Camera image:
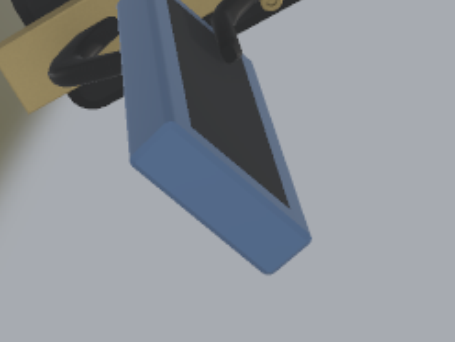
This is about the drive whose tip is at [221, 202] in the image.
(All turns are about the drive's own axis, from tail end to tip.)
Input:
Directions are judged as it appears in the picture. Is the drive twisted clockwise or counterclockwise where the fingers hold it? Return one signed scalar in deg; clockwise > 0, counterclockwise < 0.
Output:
-18

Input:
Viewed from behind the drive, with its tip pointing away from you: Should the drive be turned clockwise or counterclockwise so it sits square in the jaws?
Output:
Counterclockwise

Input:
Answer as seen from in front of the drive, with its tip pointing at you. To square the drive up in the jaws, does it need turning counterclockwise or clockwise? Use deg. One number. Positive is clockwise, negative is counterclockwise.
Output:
18

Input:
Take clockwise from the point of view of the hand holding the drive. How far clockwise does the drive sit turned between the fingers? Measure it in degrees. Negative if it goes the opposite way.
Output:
18
